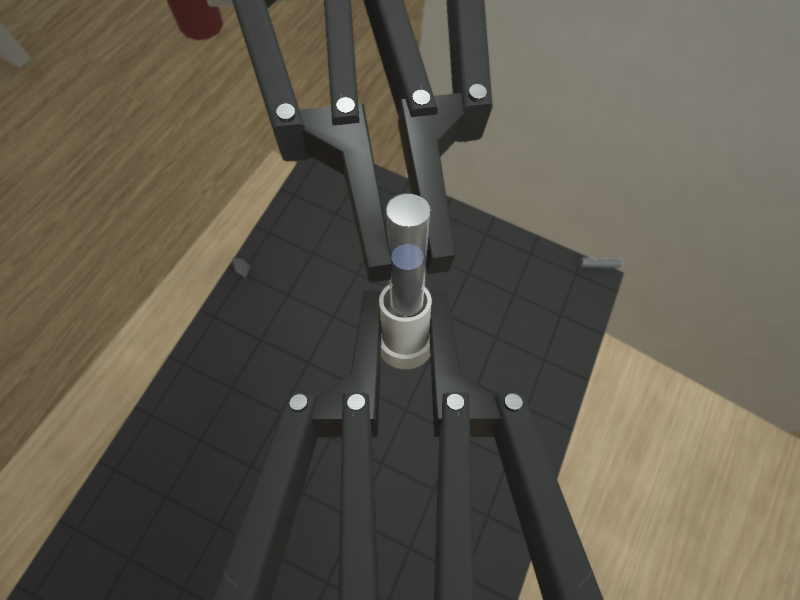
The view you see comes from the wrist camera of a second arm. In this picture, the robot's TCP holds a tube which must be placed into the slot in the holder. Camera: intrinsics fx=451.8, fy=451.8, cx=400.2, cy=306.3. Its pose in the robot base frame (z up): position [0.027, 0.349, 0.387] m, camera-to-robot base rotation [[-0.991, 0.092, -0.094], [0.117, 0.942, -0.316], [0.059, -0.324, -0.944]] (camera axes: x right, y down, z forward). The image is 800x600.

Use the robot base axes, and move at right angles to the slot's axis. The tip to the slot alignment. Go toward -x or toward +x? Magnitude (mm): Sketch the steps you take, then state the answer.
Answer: Move to the right ≈ -0.4 mm, along [-0.99, 0.12, 0.07]
Move further from the camera ≈ 2.5 mm, along [-0.14, -0.94, -0.31]
x: -0.4 × -0.99 + 2.5 × -0.14 = 0.0 mm
=> 0.0 mm
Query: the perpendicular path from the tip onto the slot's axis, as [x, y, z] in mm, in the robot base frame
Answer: [0.1, -2.4, -0.8]
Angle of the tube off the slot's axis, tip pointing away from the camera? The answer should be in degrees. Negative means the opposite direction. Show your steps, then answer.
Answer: If it were straight, the tube would be seen about 38° from end-on
It's seen about 32° from end-on
Its back end leans 38 - 32 = 6° nearer to the camera, so its tip points further from the camera
=> 6
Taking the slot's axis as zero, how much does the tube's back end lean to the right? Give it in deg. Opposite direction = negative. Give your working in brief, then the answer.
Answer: Tip at (406,303)
30 mm back along its center line: (407,237)
If it were straight, that would be at (406,227)
The difference has a component of 1.2 px to the right
At about 4.17 px/mm, that's 1.2 / 4.17 = 0.3 mm
Its back end leans asin(0.3 / 30) = 1° that way, so its tip points to the left
=> 1
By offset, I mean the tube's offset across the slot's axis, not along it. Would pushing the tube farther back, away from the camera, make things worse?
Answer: No
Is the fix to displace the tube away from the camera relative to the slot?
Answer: Yes
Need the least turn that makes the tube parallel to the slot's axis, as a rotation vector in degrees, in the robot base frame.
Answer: [6, 0, 0]
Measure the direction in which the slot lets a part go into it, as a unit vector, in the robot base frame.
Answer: [-0.03, 0.32, -0.95]
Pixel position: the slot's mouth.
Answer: (405,300)
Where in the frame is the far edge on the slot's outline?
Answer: (405,283)
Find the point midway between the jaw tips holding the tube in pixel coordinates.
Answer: (410,269)
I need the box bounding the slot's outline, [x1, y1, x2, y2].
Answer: [383, 283, 427, 317]
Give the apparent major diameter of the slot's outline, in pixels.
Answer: 44
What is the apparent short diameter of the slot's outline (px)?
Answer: 35
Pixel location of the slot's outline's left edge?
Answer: (383,300)
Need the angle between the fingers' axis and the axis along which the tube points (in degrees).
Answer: 75
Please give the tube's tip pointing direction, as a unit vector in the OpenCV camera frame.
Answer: [0.00, 0.52, 0.85]
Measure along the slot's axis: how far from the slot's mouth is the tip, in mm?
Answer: 1.6 mm
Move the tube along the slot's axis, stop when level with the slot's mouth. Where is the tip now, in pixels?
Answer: (406,306)
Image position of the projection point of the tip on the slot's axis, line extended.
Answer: (405,296)
